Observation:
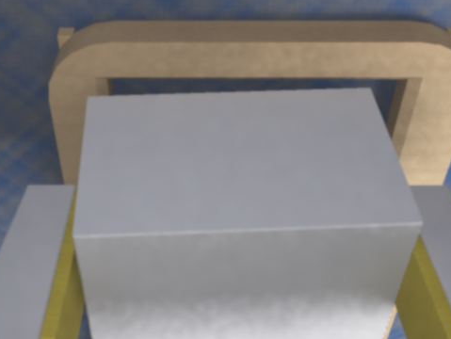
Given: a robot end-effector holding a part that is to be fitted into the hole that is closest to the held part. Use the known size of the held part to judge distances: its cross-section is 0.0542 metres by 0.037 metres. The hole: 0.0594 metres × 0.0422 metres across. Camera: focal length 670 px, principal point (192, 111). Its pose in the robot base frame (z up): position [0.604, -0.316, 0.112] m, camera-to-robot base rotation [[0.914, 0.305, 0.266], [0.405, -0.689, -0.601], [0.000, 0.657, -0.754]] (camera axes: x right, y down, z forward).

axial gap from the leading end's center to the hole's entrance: 2.6 mm
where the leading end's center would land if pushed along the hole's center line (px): (226, 150)
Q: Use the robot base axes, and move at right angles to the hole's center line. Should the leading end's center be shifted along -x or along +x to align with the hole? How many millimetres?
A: 6.5 mm +x
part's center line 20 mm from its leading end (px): (235, 235)
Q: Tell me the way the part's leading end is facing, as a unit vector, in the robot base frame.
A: [-0.04, -0.02, -1.00]
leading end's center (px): (226, 159)
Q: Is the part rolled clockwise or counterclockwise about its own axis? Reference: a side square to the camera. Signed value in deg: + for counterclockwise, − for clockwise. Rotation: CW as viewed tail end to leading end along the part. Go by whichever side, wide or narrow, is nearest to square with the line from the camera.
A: -7
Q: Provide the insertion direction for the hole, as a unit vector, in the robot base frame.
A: [0.00, 0.00, -1.00]
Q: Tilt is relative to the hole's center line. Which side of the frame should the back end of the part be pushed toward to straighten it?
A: Left
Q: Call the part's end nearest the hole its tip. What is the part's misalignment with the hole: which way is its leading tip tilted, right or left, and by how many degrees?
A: Left, 3 degrees
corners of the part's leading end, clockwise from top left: (87, 95), (369, 86), (341, 212), (104, 221)
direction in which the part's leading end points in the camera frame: [-0.05, -0.65, 0.76]
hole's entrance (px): (252, 161)
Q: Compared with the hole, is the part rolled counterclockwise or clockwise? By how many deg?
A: 0 deg
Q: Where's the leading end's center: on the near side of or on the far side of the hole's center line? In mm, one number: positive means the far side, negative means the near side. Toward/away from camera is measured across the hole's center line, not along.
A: -3.8
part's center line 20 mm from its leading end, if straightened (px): (230, 235)
